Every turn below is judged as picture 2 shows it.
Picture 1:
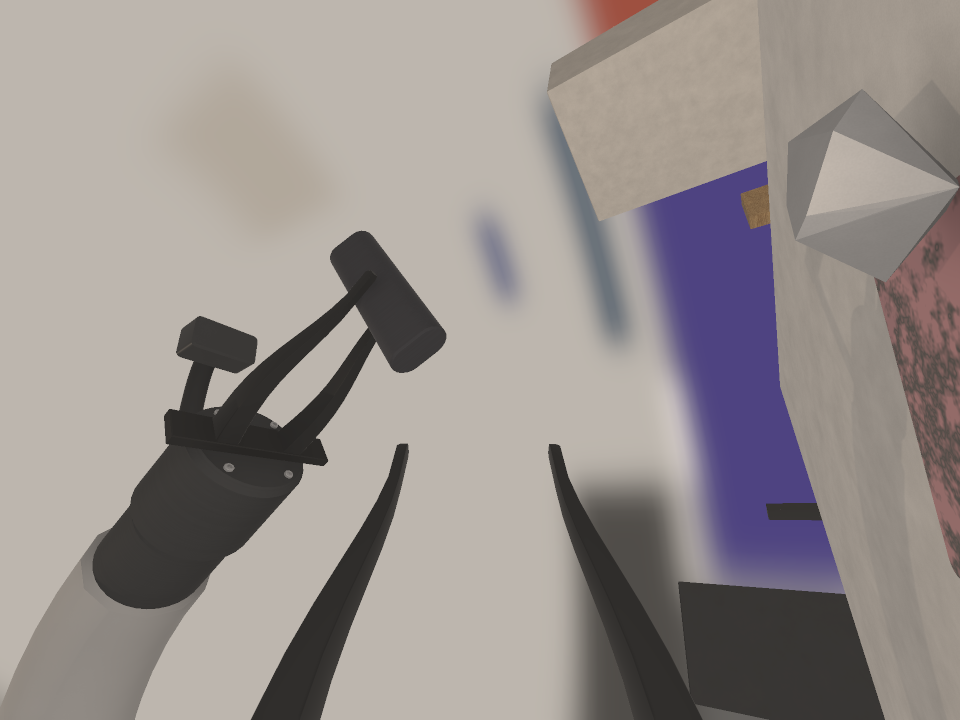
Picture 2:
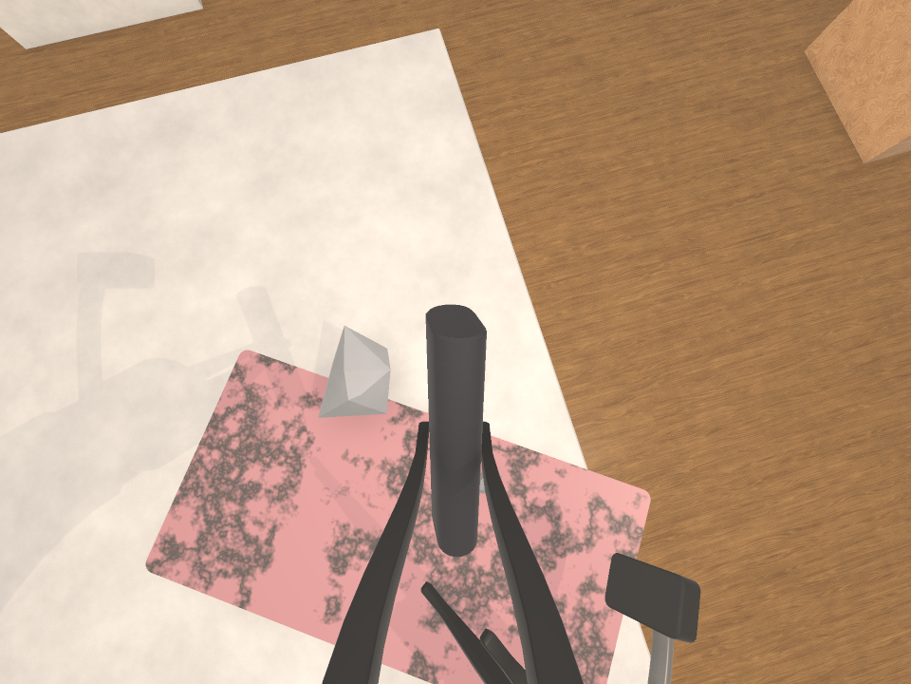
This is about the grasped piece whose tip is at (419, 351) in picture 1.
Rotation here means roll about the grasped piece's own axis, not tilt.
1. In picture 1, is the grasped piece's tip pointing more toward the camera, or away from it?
Toward
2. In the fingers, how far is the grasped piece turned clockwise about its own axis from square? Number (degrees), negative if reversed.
-13
